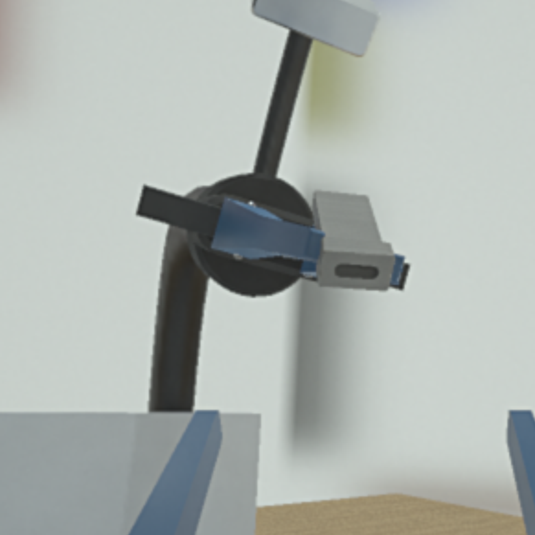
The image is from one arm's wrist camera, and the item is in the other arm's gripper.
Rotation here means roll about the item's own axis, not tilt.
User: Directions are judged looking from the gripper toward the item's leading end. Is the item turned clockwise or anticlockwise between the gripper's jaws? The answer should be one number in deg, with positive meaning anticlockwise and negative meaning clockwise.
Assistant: -13
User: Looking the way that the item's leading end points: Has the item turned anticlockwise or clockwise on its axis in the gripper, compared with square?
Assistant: clockwise
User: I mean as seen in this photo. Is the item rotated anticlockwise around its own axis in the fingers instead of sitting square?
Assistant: yes
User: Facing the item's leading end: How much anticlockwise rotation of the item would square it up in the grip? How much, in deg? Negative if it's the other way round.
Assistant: -13
